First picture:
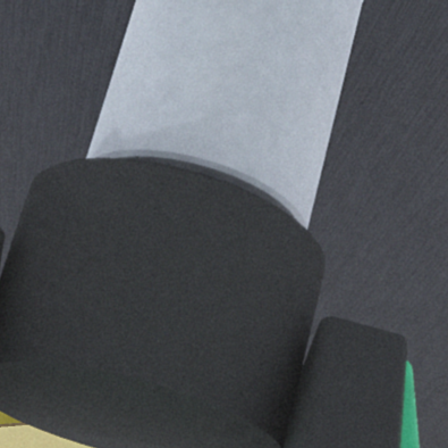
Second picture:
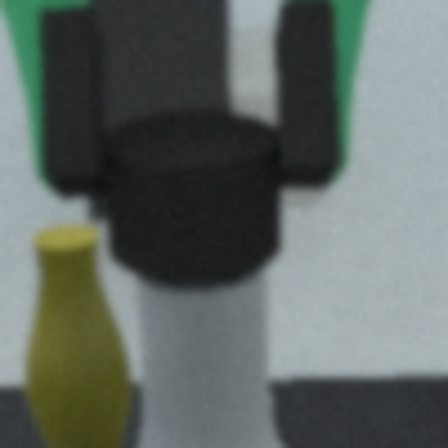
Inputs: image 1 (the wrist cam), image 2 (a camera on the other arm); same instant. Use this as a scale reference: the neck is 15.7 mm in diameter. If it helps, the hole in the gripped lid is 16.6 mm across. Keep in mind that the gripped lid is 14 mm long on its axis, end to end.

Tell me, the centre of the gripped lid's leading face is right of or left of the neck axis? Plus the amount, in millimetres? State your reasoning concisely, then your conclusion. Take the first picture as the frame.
Leading end at (180, 229), neck at (194, 210)
Gap along the axis ≈ 1.9 mm
Pushed straight on, it lands at (187, 205)
Its miss has a component of 7.9 px left
Scale that way ≈ 14.83 px/mm
Offset = 7.9 / 14.83 = 0.5 mm
Answer: left, 0.5 mm
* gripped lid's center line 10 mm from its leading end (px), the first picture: (142, 366)
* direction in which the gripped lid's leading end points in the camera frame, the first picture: [0.18, -0.91, 0.37]
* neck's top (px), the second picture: (200, 264)
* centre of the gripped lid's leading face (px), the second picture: (195, 248)
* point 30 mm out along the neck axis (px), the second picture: (191, 13)
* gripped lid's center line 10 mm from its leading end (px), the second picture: (192, 167)
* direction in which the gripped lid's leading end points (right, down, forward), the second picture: [0.01, 0.85, 0.53]
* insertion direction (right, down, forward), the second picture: [0.01, 0.85, 0.53]
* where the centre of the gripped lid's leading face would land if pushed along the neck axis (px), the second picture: (196, 262)
